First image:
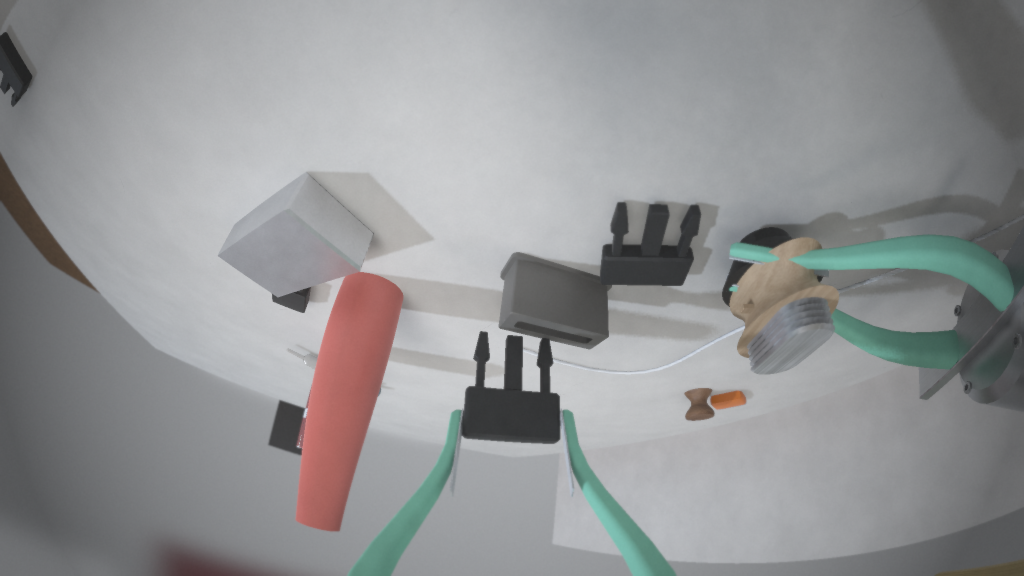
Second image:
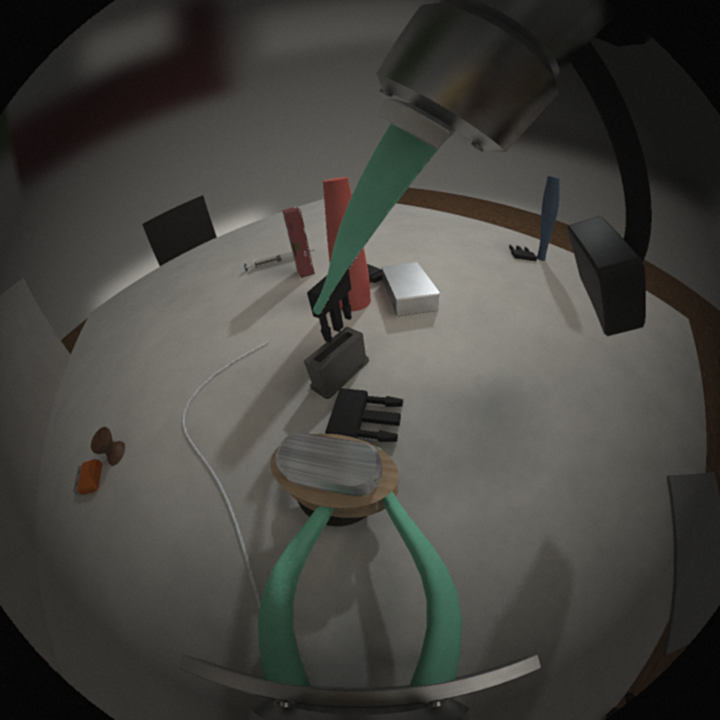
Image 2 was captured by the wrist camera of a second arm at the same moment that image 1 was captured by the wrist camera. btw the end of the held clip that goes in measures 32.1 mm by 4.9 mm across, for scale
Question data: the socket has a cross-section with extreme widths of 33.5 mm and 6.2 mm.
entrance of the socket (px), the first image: (554, 333)
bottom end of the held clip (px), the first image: (514, 337)
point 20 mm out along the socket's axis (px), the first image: (551, 380)
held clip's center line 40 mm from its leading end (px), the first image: (511, 433)
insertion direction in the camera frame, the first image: [0.10, -0.85, 0.52]
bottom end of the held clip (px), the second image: (338, 328)
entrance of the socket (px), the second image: (333, 346)
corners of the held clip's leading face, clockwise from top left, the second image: (346, 316), (352, 317), (329, 343), (324, 341)
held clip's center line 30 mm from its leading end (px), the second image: (331, 294)
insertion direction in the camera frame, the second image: [0.11, 0.71, 0.69]
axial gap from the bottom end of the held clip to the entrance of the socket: 2 mm
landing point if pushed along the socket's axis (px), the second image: (339, 331)
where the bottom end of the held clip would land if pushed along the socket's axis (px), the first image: (514, 333)

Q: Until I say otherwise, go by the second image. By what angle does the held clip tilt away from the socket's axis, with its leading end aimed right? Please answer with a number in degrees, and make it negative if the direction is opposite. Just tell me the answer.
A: -0.1

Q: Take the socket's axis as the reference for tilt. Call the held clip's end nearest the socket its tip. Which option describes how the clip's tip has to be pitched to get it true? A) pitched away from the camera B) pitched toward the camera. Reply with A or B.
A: B

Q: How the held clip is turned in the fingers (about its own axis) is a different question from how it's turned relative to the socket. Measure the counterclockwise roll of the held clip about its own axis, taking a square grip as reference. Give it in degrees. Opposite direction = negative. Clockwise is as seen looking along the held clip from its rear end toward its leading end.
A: -10.7

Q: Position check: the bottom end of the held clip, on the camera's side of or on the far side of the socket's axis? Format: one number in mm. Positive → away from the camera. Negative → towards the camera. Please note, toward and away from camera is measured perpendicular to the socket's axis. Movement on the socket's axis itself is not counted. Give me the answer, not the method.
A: 15

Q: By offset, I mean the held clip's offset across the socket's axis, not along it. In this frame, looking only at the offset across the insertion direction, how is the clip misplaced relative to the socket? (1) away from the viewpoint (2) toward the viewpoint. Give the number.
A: 1

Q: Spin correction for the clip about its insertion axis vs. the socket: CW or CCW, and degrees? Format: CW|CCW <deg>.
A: CW 9.1

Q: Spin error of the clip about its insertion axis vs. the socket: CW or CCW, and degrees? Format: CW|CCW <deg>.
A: CCW 9.1

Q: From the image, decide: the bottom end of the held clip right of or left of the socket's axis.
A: right

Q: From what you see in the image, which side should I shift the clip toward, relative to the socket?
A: The left

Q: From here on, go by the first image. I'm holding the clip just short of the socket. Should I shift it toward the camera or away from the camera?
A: I should shift it toward the camera.

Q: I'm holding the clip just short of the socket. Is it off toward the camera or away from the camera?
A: It's off away from the camera.
